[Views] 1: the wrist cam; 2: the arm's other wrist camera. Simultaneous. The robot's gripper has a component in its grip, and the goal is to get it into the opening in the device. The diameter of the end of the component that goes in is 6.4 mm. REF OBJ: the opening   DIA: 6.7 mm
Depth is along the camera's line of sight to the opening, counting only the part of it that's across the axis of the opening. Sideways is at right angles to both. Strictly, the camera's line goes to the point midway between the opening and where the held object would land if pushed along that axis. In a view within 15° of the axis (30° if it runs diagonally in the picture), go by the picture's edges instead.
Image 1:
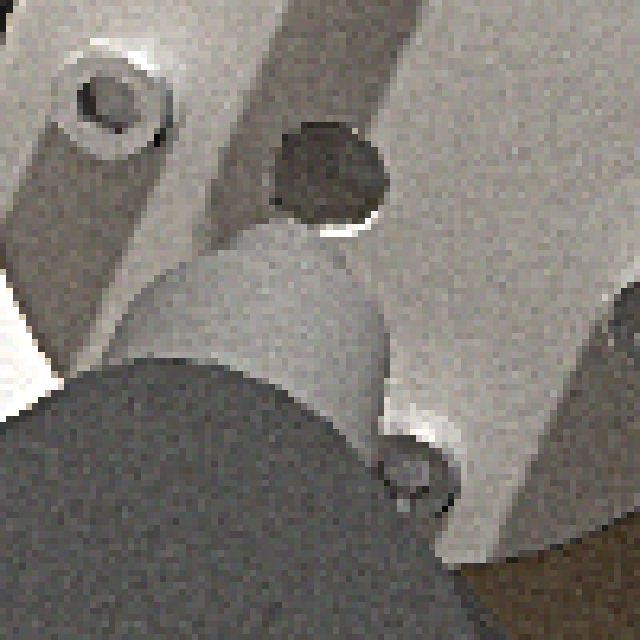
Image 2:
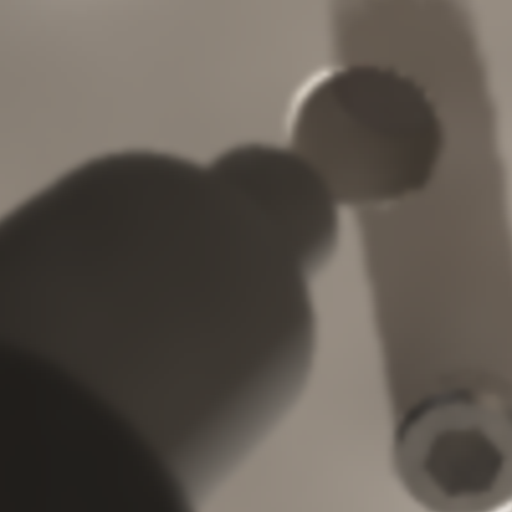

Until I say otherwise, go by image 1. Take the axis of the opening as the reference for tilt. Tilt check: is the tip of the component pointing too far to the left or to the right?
left
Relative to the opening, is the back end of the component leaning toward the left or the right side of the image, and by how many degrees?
Toward the right side, 12.7 degrees
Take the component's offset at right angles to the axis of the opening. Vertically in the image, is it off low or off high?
Low
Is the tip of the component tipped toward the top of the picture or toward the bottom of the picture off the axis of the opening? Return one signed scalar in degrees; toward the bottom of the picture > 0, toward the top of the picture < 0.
-8.7
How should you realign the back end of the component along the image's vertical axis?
Tilt it up
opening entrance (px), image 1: (327, 178)
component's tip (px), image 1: (282, 272)
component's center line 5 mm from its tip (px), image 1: (264, 327)
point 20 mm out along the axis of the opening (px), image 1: (150, 340)
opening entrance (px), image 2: (364, 136)
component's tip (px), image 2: (271, 214)
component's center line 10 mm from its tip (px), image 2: (126, 339)
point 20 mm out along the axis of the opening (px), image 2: (246, 376)
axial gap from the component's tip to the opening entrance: 9.1 mm
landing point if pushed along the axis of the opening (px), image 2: (323, 121)
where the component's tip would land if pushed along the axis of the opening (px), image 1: (349, 205)
